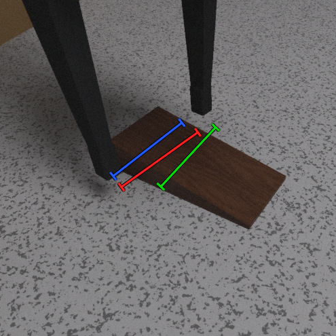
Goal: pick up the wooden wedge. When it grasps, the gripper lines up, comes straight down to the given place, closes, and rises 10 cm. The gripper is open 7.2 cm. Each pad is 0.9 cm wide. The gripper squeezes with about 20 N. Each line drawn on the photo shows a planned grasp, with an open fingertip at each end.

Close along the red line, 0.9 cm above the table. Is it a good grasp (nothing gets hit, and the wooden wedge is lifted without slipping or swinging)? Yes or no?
Yes
